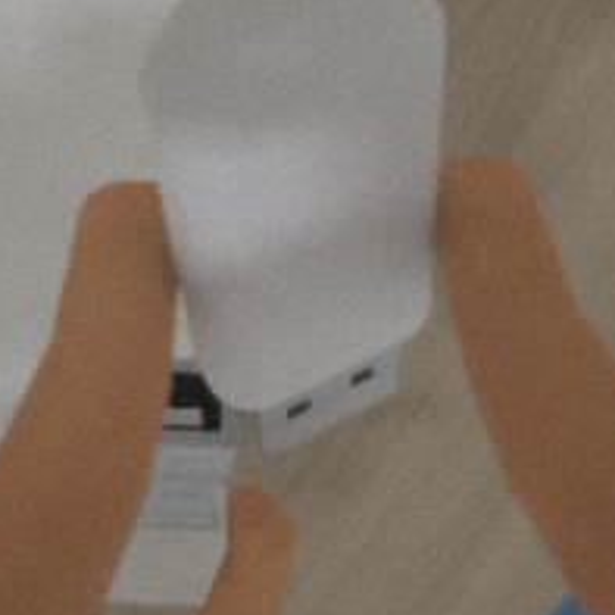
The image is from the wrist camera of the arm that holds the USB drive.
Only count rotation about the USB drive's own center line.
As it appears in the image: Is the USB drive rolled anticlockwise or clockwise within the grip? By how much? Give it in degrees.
25° anticlockwise
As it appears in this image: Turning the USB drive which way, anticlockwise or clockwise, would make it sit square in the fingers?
Clockwise
